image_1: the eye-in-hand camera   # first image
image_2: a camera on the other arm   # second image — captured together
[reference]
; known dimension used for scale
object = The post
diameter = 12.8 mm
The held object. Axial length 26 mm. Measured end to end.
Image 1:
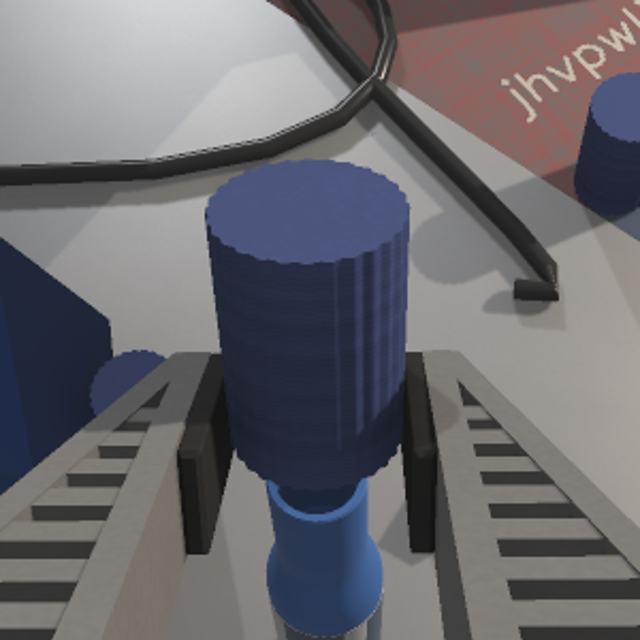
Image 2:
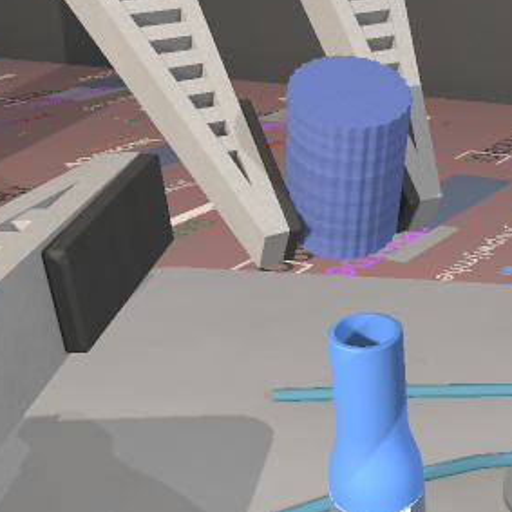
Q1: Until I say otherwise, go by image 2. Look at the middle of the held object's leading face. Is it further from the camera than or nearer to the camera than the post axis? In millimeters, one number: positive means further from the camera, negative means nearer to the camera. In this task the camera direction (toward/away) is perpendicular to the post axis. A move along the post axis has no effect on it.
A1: +4
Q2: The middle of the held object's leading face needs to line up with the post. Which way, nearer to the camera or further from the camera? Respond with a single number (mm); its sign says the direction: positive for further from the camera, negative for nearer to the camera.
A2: -4
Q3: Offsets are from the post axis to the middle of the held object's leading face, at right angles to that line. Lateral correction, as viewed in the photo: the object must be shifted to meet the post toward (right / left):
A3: Right
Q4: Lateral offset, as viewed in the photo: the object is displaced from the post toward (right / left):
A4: Left
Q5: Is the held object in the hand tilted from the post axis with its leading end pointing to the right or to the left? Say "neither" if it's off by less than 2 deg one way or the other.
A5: left
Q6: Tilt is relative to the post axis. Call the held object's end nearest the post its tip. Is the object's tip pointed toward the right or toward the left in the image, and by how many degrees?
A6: Toward the left, 6°
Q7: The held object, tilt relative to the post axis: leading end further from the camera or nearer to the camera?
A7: further
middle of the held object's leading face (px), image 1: [317, 430]
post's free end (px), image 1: [316, 476]
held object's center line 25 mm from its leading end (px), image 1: [307, 220]
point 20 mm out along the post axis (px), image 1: [309, 388]
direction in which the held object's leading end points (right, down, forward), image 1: [0.01, 0.71, 0.70]
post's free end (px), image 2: [365, 330]
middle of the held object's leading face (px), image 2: [341, 221]
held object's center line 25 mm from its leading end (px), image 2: [350, 97]
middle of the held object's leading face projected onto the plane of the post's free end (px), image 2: [350, 319]
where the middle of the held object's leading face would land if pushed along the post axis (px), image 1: [323, 510]
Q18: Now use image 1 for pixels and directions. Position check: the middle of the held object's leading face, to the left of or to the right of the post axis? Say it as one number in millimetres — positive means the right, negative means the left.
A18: 0
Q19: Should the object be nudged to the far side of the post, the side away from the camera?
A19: Yes
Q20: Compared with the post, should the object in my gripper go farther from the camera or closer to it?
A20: It should go farther from the camera.
